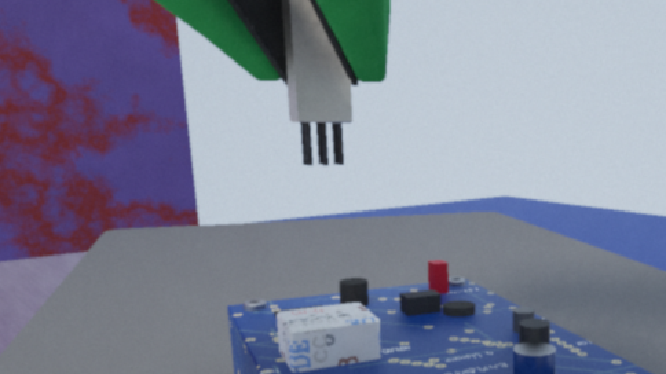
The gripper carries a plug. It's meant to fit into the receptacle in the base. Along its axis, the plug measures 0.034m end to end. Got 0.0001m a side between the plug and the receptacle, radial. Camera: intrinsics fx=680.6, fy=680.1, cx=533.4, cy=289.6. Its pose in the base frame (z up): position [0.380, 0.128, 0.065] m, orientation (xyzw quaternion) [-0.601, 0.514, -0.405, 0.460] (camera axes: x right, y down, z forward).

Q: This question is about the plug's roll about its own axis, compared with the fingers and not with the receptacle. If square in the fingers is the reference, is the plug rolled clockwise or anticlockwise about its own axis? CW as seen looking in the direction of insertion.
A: Anticlockwise
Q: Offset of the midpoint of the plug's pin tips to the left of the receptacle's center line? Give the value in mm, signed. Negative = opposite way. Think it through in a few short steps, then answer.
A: Tip at [323, 164], receptacle at [327, 315]
Gap along the axis ≈ 29.0 mm
Pushed straight in, it lands at [334, 331]
Its miss has a component of 5.7 px to the right
Scale that way ≈ 5.69 px/mm
Offset = 5.7 / 5.69 = 1.0 mm
Answer: -1.0
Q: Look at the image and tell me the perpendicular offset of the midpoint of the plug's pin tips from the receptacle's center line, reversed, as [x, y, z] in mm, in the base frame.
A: [9.0, 5.4, 0.0]
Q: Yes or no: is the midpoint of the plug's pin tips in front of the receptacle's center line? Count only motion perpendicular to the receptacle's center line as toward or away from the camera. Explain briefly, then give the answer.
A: Tip at [323, 164], receptacle at [327, 315]
Gap along the axis ≈ 29.0 mm
Pushed straight in, it lands at [334, 331]
Its miss has a component of 16.3 px toward the viewer
Scale that way ≈ 1.56 px/mm
Offset = 16.3 / 1.56 = 10.4 mm
Answer: Yes
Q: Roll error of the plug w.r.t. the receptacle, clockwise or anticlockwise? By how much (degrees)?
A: Anticlockwise, 2°
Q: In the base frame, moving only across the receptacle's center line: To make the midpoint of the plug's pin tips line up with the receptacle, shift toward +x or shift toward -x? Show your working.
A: Move to the right ≈ -1.0 mm, along [0.43, -0.90, 0.00]
Move away from the viewer ≈ 10.4 mm, along [0.90, 0.43, 0.00]
x: -1.0 × 0.43 + 10.4 × 0.9 = 8.9 mm
Answer: +x
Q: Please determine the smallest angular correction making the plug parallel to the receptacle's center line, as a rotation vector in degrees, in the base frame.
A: [0, 0, 0]
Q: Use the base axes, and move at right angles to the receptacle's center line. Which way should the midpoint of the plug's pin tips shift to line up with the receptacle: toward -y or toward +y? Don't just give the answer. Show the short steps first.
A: Move to the right ≈ -1.0 mm, along [0.43, -0.90, 0.00]
Move away from the viewer ≈ 10.4 mm, along [0.90, 0.43, 0.00]
y: -1.0 × -0.9 + 10.4 × 0.43 = 5.4 mm
Answer: +y
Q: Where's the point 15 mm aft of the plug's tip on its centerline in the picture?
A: [317, 70]
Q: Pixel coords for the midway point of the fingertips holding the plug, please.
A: [325, 47]
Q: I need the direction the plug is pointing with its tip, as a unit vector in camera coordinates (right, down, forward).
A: [-0.01, 0.97, 0.25]
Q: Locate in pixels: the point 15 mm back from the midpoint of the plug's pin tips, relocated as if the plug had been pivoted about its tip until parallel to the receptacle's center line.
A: [317, 70]
